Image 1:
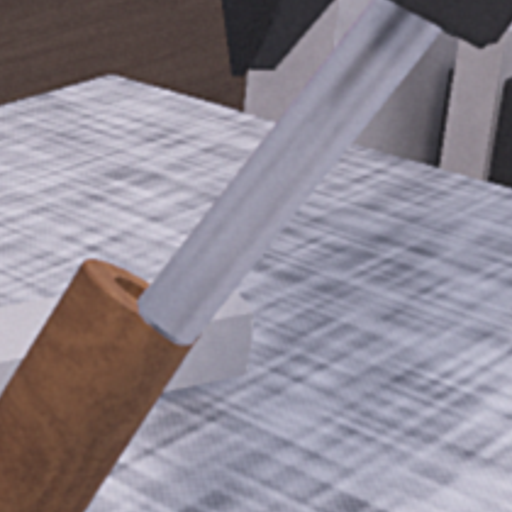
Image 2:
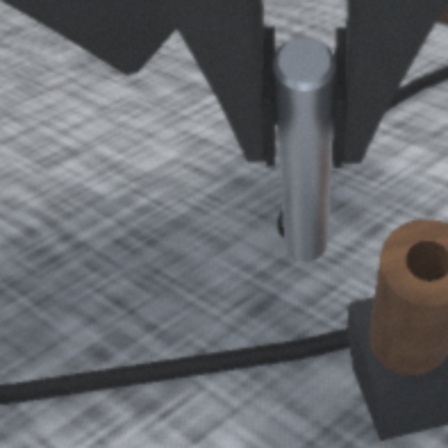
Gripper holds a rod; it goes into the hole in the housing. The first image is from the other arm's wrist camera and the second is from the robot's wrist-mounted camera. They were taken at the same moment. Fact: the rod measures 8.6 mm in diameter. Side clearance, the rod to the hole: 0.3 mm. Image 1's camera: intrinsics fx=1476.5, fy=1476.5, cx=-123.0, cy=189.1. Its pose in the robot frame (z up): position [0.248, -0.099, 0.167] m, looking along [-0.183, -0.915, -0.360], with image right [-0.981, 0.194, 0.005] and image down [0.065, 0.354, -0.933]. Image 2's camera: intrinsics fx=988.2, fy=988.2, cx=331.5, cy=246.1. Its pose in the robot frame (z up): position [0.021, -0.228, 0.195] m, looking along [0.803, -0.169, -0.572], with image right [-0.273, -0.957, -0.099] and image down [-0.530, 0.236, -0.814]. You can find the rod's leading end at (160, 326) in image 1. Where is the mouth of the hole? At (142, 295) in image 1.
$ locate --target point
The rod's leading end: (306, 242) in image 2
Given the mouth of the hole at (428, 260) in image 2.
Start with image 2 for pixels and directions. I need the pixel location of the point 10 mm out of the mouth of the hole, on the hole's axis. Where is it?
(434, 237)
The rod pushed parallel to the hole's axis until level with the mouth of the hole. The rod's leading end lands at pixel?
(306, 249)
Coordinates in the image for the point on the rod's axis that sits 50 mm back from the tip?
(305, 119)
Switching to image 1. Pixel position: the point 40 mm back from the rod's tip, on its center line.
(363, 69)
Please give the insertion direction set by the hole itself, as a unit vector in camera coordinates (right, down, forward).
[-0.48, 0.84, 0.25]
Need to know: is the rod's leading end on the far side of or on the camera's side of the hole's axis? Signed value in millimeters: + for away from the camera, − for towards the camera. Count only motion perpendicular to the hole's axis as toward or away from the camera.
-24.3
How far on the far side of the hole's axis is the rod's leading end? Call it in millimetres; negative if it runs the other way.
-24.3
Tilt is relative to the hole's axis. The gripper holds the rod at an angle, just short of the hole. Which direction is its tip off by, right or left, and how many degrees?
Left, 5 degrees
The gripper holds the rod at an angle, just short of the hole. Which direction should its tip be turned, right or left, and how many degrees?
Right, 5 degrees
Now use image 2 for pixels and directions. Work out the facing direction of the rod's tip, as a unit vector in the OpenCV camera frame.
[-0.02, 0.37, 0.93]
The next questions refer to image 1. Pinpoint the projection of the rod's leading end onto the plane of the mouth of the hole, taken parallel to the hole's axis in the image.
(147, 347)
